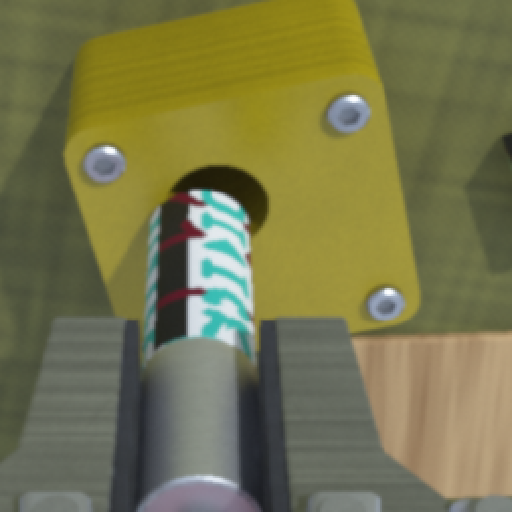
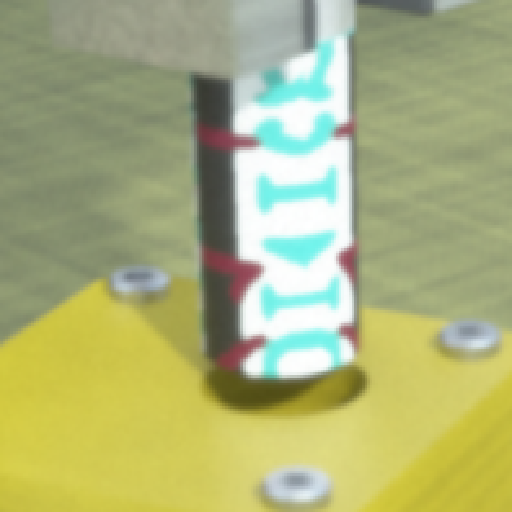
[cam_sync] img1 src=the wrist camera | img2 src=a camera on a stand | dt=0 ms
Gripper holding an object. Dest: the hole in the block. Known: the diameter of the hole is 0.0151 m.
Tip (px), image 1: (199, 228)
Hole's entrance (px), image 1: (217, 207)
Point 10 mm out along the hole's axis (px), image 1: (220, 251)
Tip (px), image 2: (281, 350)
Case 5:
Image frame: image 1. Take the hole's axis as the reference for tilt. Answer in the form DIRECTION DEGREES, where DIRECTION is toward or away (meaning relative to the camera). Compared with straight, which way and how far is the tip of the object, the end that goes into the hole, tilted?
toward 2
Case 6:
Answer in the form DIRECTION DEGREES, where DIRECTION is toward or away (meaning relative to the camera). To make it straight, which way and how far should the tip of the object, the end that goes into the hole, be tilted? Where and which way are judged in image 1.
away 2
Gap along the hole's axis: 0.0017 m
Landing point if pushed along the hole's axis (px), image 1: (199, 221)
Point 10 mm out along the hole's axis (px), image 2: (280, 277)
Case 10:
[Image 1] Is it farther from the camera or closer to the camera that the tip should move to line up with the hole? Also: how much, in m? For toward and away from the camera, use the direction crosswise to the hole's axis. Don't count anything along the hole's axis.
0.0022 m closer
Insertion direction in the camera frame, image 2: [0.02, 0.86, 0.51]
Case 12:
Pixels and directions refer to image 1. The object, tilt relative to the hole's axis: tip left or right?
Right
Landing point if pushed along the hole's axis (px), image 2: (282, 368)
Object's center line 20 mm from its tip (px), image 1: (199, 327)
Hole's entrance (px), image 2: (284, 383)
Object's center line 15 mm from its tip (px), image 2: (276, 187)
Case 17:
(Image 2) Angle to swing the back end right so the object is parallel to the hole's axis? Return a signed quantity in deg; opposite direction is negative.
0
